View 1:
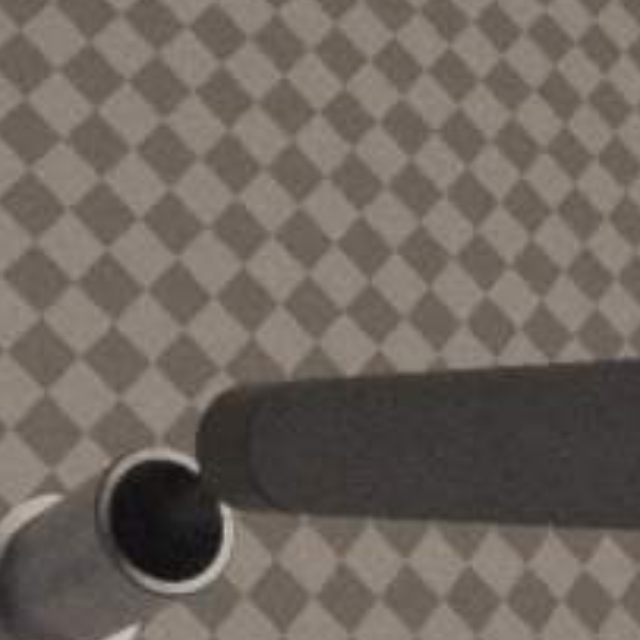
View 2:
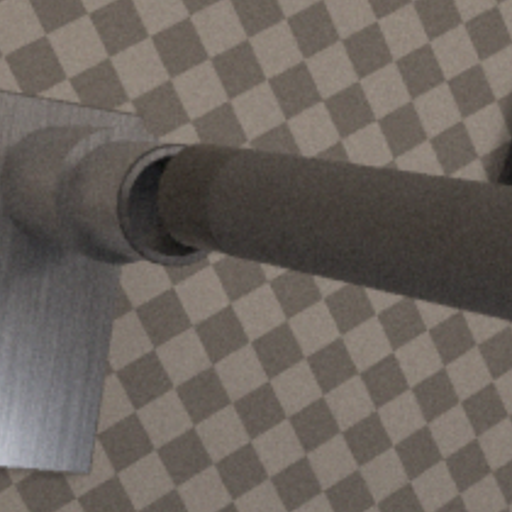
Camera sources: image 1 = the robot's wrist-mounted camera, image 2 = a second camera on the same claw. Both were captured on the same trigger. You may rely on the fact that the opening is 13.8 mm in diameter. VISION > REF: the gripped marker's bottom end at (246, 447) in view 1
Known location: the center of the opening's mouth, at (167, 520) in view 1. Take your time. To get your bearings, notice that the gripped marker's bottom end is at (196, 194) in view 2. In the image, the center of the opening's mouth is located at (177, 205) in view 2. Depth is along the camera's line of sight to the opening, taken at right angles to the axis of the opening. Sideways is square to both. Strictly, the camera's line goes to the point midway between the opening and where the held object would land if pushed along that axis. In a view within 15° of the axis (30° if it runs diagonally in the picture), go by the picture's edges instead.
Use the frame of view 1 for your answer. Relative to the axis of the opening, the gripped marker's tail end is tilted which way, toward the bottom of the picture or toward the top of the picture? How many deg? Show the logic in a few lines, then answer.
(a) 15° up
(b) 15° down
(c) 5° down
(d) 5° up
Leading end at (246, 447)
50 mm back along its center line: (571, 444)
If it were straight, that would be at (548, 261)
The difference has a component of 167.4 px toward the bottom of the picture
At about 12.64 px/mm, that's 167.4 / 12.64 = 13.2 mm
Its tail end leans asin(13.2 / 50) = 15° that way, so its leading end points toward the top of the picture
So: b
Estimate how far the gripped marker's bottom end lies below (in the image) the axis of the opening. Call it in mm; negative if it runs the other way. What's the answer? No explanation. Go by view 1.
-2.2
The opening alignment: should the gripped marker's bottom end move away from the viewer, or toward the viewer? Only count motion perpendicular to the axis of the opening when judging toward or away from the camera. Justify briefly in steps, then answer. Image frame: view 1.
View 1: leading end at (246, 447), opening at (167, 520)
View 2: leading end at (196, 194), opening at (177, 205)
Let g be the gap along the axis, d the offset away from view 1's camera, and s the offset downward in view 1
s ≈ -2.2 mm
In view 1 it looks 10.5 mm out along the axis: 0.52 g + 0.85 d + 0.01 s = 10.5
In view 2 it looks -1.8 mm across the axis (down is positive): -0.93 d - 0.38 s = -1.8
Solving: g = 15.6 mm, d = 2.8 mm
So: Toward
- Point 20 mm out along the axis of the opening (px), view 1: (259, 465)
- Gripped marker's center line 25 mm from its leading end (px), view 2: (327, 218)
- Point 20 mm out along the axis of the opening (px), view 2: (229, 214)
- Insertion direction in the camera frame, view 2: [-0.40, -0.10, 0.91]
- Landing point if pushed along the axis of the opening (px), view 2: (157, 188)
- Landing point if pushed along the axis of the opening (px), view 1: (176, 491)
